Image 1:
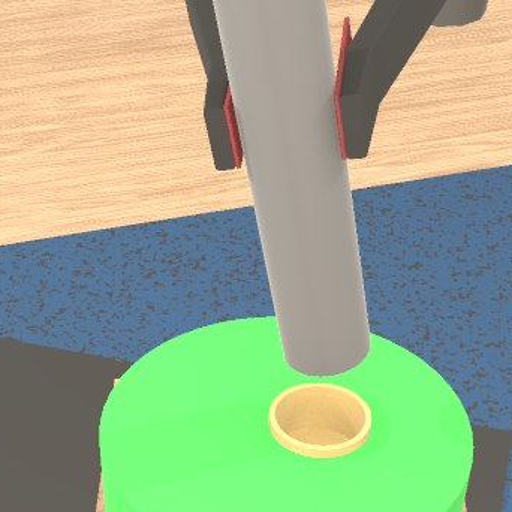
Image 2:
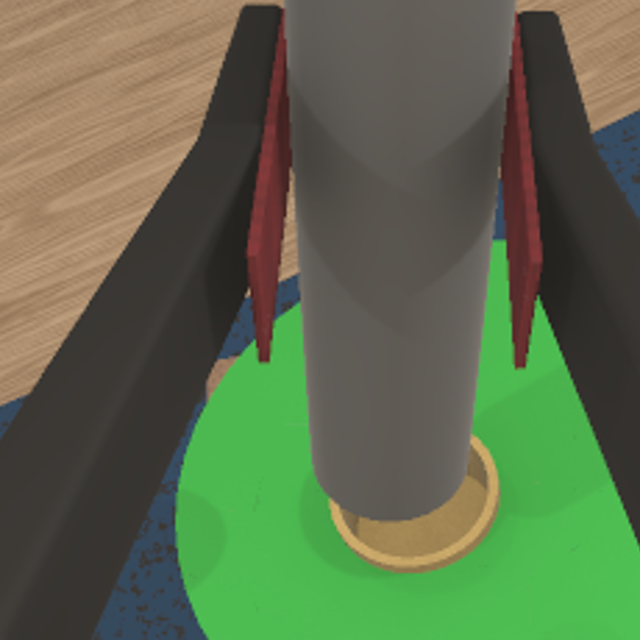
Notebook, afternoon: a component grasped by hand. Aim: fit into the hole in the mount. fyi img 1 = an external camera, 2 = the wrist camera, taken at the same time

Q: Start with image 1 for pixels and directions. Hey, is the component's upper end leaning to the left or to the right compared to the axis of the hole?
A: left
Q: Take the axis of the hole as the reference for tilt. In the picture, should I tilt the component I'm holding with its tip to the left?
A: Yes
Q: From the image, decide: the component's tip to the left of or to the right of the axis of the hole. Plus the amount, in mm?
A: 0 mm
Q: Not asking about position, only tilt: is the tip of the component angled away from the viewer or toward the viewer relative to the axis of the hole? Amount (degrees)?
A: 4° away
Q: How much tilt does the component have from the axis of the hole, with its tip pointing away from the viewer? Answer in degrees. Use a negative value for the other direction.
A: 4
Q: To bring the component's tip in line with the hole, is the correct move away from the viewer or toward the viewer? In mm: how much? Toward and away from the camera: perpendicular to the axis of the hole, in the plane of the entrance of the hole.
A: 5 mm toward
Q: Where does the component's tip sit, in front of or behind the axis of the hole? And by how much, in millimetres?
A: 5 mm behind
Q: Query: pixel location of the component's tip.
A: [326, 347]
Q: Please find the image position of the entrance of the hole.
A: [320, 415]
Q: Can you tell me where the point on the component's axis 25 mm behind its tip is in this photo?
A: [315, 277]
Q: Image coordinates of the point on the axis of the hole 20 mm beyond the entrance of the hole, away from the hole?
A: [324, 362]
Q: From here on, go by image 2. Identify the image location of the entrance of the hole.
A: [412, 489]
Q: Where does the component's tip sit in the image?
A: [390, 454]
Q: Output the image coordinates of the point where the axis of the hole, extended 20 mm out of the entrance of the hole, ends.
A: [393, 435]
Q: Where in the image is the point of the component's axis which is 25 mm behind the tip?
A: [391, 362]
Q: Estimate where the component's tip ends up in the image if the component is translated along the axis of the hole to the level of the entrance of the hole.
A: [412, 512]
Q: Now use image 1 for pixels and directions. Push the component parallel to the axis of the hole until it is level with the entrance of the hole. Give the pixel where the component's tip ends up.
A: [321, 405]
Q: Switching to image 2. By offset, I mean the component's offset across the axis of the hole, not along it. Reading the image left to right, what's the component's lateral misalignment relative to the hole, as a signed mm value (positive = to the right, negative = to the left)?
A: -2 mm
